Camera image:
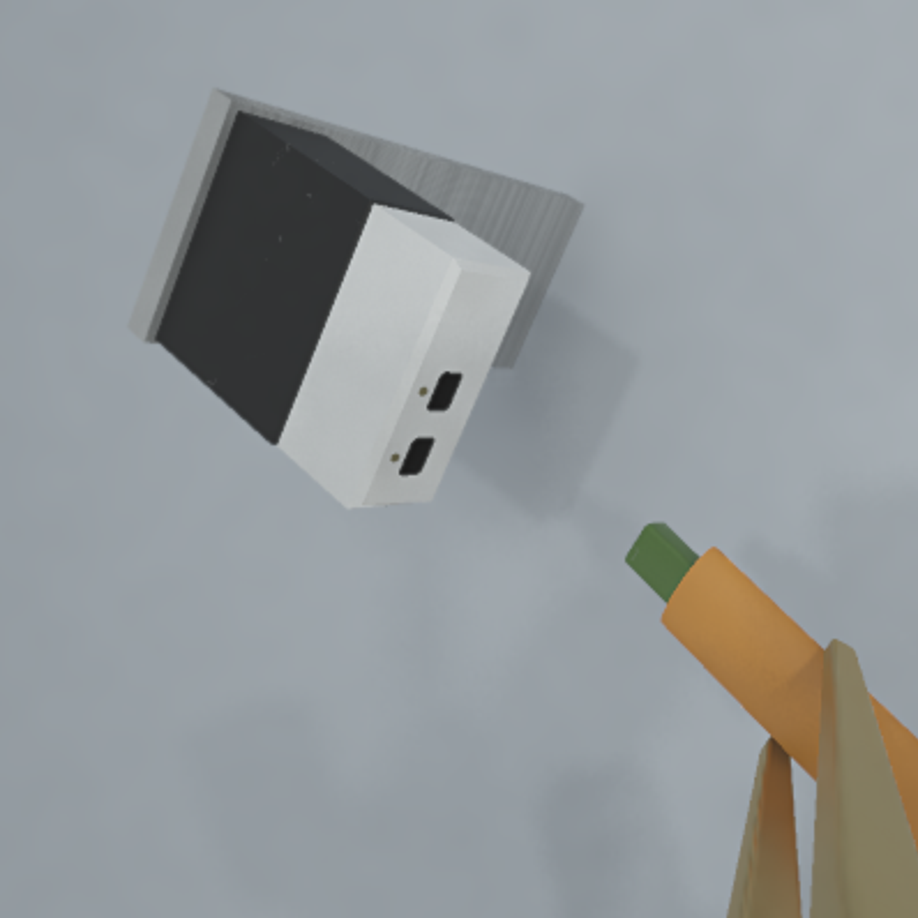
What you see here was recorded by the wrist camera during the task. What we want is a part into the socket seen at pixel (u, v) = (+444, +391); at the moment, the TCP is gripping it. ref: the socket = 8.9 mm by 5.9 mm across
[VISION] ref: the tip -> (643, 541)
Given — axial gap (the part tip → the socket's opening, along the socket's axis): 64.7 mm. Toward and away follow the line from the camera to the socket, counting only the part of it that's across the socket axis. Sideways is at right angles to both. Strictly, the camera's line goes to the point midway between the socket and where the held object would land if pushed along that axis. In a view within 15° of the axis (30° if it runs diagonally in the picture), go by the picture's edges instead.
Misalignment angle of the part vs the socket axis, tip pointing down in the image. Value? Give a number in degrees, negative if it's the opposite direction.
-6.5
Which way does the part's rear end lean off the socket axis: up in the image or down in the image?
Down
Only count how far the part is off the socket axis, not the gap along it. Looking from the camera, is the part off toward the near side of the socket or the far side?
Near side
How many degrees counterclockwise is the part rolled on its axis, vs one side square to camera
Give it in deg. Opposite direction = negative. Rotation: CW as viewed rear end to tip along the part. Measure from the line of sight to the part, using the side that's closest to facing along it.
+28.0
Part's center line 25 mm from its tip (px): (744, 640)
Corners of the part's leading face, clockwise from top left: (646, 523), (664, 521), (641, 557), (622, 560)
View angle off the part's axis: 65.6 deg
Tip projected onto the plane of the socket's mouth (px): (411, 362)
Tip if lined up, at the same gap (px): (668, 563)
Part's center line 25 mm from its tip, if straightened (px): (754, 625)
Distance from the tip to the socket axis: 13.5 mm
